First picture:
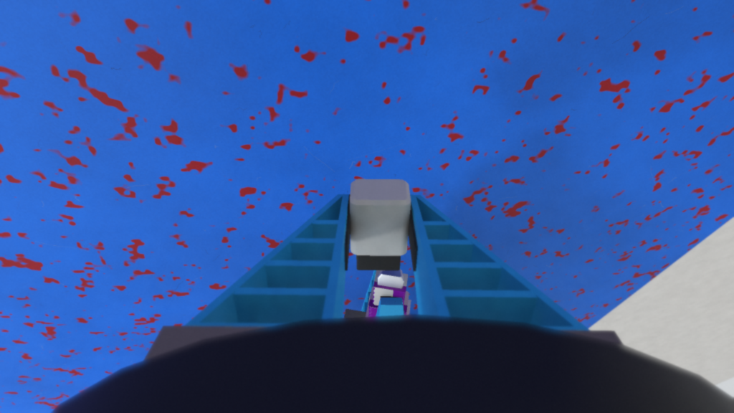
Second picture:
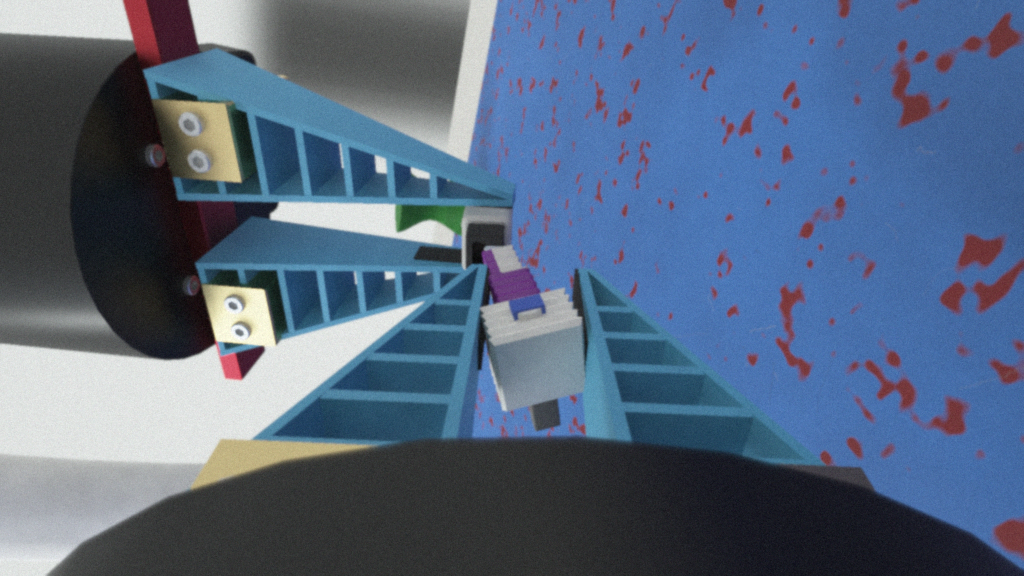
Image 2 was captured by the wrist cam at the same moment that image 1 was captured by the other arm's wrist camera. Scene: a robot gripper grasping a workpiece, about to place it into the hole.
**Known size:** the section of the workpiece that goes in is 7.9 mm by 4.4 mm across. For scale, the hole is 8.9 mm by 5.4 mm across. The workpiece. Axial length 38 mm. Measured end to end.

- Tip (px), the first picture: (391, 271)
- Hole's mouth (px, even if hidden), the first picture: (378, 261)
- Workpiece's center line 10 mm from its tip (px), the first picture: (390, 288)
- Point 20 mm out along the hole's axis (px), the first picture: (376, 309)
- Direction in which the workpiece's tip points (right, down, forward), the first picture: [0.01, -0.66, -0.75]
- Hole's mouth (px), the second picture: (484, 259)
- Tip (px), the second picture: (495, 256)
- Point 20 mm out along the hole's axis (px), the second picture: (477, 307)
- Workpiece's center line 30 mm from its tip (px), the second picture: (530, 339)
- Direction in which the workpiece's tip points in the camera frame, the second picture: [-0.21, -0.51, 0.84]
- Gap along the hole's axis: 0.65 cm
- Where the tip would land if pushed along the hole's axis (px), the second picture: (497, 243)
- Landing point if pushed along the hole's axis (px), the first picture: (392, 254)

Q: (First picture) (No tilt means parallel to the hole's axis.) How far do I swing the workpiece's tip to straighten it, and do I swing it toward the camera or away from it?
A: 14°, away from the camera

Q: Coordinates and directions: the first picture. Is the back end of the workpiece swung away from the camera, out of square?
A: Yes

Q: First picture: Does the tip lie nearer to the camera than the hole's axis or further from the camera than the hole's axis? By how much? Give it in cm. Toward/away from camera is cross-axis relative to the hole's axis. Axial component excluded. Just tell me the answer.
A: Further, 0.31 cm

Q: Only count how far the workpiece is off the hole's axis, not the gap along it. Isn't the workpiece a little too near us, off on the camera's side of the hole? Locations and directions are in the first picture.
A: No

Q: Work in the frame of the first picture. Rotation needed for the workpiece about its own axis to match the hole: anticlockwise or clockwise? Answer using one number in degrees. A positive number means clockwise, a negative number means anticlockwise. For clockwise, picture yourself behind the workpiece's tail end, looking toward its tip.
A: 10
